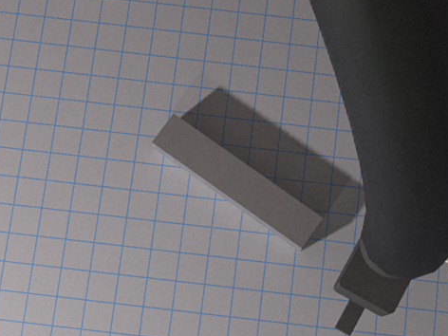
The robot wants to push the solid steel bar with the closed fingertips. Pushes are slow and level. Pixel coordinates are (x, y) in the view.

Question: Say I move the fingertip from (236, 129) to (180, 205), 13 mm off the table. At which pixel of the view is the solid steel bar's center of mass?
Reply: (236, 182)

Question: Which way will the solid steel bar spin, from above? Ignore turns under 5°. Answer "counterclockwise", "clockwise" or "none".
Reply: counterclockwise
